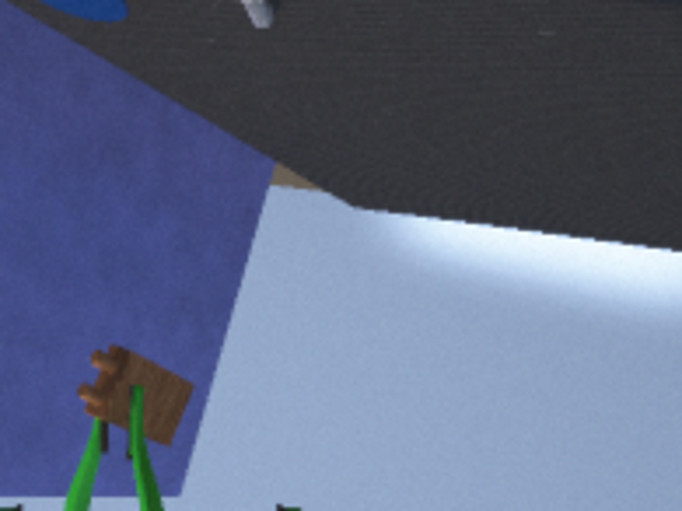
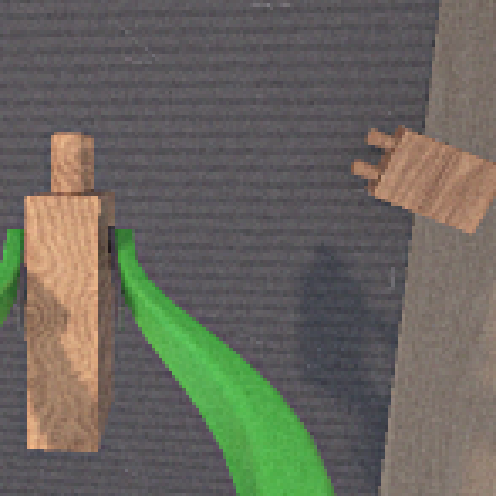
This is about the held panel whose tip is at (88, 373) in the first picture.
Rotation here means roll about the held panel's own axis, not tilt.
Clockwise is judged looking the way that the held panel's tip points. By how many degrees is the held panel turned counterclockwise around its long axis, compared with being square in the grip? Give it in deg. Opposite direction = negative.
8

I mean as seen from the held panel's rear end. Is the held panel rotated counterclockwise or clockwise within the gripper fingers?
counterclockwise

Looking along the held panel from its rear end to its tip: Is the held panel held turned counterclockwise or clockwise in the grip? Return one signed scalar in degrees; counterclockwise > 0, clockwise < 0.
8
